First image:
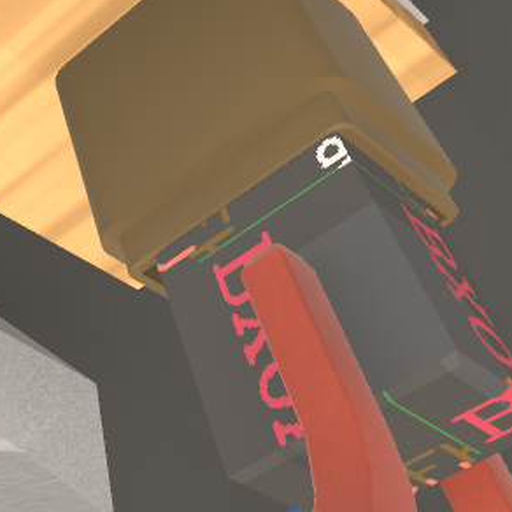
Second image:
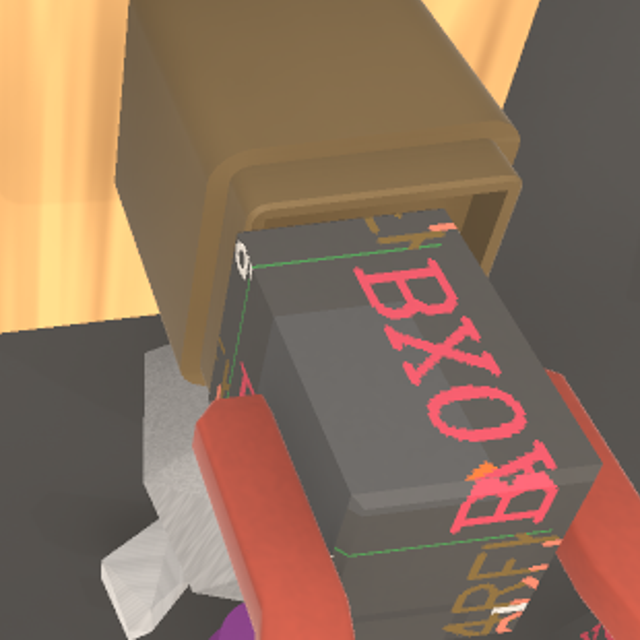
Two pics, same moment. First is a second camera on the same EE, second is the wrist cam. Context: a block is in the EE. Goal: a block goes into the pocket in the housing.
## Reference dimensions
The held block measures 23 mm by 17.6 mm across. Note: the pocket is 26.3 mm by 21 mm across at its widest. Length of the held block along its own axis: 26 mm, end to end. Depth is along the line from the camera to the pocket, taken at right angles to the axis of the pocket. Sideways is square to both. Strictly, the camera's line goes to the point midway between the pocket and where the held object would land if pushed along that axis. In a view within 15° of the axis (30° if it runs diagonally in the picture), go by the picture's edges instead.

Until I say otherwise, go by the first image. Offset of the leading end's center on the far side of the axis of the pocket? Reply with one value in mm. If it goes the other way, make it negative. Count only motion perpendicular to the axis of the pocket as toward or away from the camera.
-5

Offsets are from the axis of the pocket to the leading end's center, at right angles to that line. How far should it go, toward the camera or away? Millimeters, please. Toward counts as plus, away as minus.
-5 mm

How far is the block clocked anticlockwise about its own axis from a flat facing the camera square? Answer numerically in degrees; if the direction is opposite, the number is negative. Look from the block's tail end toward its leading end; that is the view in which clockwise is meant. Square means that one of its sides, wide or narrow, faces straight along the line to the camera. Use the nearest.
20

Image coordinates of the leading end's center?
(287, 224)

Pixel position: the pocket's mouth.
(293, 245)

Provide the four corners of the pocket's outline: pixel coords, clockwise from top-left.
(141, 273), (341, 135), (447, 217), (253, 337)

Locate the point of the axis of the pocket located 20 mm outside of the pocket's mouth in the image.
(368, 408)

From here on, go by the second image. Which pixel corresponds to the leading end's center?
(315, 303)

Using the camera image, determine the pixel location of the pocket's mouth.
(358, 305)

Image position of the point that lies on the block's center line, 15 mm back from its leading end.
(382, 444)

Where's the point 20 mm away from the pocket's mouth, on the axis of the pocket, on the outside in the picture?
(455, 497)

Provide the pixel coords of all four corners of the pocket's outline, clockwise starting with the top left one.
(265, 219), (508, 190), (438, 380), (228, 405)

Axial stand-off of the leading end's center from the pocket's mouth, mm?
1 mm

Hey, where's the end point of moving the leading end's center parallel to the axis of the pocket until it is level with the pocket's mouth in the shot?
(312, 296)

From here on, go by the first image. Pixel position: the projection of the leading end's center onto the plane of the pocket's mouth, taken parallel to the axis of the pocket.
(284, 218)

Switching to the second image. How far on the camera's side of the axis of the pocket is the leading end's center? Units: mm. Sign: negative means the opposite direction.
4
